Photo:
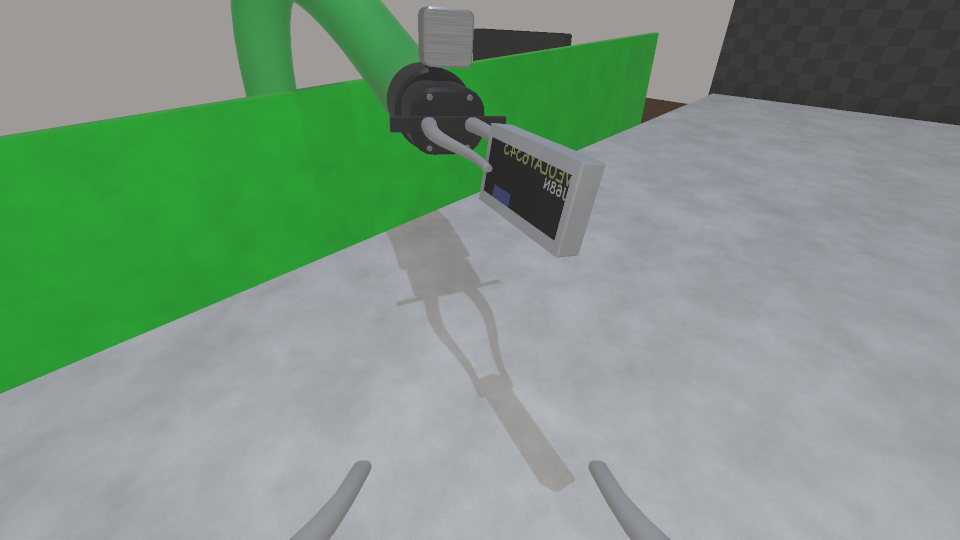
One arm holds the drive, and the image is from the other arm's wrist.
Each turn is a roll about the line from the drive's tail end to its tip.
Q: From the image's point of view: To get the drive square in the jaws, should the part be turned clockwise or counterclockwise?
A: counterclockwise

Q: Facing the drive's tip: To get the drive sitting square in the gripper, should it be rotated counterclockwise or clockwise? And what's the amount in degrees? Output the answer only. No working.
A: counterclockwise, 6°

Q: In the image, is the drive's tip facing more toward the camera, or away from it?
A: toward
